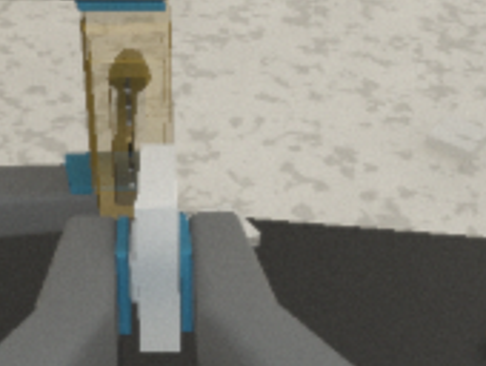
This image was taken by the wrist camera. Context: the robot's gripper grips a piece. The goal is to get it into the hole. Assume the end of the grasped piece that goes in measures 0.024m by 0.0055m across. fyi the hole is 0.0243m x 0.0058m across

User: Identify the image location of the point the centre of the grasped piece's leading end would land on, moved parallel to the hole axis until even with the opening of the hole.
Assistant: (159, 193)

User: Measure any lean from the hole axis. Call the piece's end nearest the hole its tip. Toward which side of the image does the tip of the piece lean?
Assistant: Right

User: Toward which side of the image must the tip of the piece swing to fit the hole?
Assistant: Left

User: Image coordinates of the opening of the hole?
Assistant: (129, 144)

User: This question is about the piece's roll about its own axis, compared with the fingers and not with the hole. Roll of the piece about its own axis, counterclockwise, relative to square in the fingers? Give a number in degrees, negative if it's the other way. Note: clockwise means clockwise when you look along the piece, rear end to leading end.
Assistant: 0

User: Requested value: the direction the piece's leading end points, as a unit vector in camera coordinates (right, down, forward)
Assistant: [0.00, -0.47, 0.88]

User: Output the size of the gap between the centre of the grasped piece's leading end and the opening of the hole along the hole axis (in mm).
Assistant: 4.2 mm

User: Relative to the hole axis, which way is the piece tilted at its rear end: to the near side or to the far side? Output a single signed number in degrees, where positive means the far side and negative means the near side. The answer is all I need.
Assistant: -4

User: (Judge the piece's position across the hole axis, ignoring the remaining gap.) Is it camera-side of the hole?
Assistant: No.

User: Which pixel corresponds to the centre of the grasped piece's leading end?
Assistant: (160, 208)
